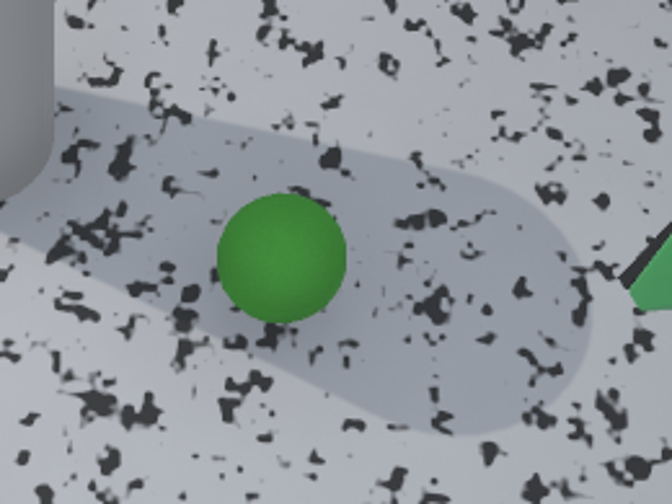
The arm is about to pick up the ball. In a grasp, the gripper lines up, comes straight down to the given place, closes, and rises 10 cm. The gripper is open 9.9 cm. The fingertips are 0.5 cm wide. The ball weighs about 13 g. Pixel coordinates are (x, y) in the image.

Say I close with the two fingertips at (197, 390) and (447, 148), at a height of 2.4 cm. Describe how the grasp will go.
It slips out as the fingers close.
